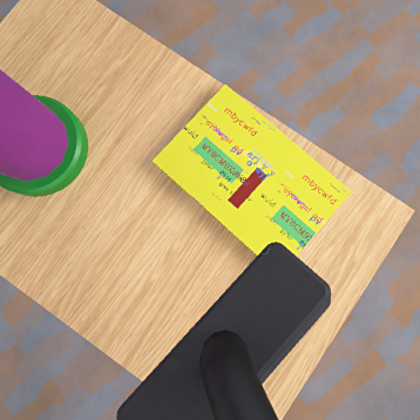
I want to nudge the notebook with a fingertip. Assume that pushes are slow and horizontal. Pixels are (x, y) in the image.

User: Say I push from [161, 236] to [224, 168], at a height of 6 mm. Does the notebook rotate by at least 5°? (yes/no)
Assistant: yes
